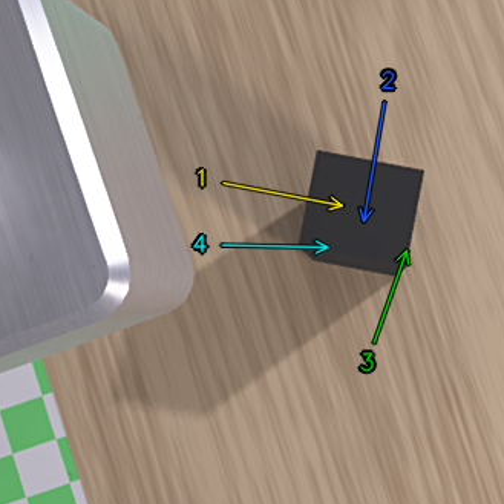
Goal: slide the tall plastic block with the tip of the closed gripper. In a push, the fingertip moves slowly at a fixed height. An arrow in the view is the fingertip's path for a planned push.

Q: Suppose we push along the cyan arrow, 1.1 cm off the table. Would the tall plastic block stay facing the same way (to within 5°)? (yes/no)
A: no
